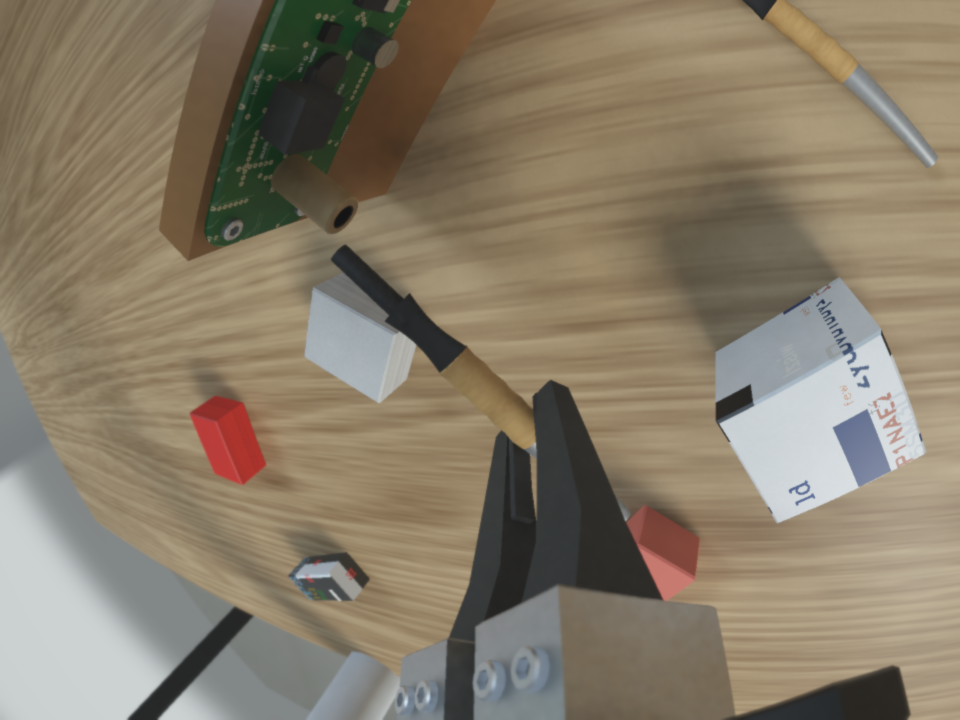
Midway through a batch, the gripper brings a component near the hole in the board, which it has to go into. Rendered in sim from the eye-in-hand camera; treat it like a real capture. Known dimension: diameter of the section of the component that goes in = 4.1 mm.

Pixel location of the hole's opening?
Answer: [343, 217]
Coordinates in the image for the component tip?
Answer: [338, 252]
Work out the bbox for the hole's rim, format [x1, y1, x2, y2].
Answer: [334, 206, 352, 227]
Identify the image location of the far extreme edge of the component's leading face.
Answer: [340, 253]
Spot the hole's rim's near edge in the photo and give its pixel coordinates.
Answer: [339, 213]
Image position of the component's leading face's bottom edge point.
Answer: [330, 260]
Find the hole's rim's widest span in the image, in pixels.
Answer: 26 px
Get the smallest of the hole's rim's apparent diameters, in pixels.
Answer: 11 px
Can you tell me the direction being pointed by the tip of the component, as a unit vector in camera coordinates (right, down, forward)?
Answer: [-0.72, -0.68, -0.15]
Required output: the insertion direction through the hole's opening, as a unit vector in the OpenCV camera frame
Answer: [-0.77, -0.64, 0.05]
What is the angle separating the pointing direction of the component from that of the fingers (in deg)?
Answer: 70°
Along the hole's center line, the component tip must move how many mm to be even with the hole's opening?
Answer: 3.1 mm
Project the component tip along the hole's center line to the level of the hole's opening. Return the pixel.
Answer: [326, 242]
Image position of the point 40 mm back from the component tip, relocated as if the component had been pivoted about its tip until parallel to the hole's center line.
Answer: [509, 394]
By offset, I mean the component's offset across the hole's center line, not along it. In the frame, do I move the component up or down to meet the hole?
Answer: up
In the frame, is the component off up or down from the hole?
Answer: down
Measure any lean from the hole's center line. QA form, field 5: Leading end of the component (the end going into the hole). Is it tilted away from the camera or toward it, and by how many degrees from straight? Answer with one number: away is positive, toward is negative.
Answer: -11°
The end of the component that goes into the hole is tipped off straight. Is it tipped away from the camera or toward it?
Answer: toward
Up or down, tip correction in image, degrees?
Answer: Down 4°
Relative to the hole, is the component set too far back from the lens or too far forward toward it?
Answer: Too far back from the lens, 1.5 mm.
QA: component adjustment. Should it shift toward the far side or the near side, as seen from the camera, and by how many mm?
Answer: Near side, 1.5 mm
